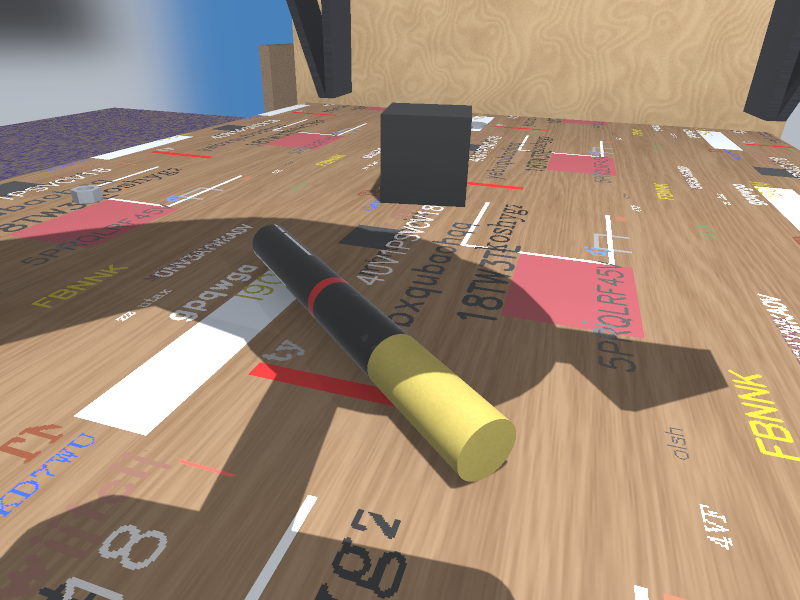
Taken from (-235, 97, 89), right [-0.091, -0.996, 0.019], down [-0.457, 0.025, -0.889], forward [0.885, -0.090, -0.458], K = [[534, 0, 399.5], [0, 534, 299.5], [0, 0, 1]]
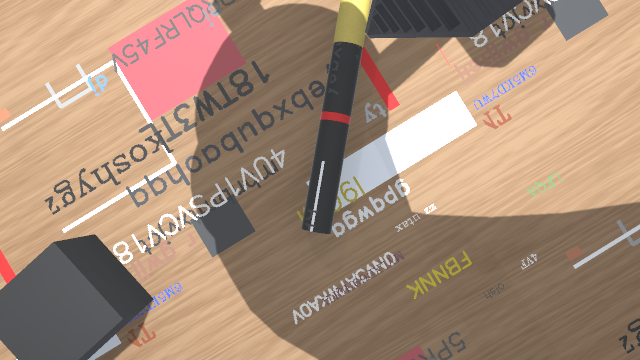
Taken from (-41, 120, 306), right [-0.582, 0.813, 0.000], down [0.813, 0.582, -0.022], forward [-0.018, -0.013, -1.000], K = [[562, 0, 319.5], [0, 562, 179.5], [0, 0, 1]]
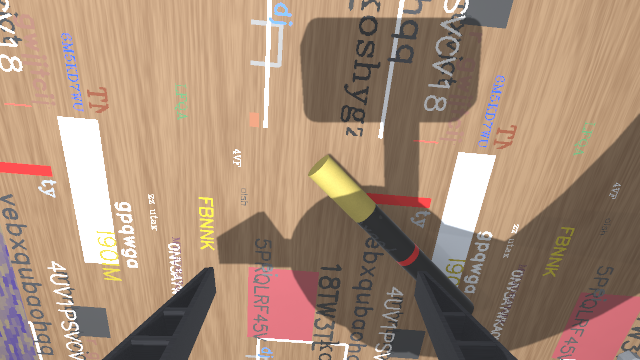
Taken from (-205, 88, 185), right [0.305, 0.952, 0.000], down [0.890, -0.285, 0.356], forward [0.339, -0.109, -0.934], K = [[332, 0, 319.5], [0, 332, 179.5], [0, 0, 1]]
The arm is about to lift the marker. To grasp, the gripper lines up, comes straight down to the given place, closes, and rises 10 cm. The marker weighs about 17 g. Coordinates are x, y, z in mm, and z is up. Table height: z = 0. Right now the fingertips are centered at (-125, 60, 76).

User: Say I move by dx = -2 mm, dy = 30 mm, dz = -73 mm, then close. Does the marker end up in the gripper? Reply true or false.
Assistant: true

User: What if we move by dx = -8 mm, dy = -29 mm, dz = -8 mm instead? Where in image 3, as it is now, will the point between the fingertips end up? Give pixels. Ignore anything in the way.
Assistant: (244, 270)

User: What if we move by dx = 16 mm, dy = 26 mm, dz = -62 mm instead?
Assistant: (368, 222)

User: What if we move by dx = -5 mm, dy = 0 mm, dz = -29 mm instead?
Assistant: (313, 233)
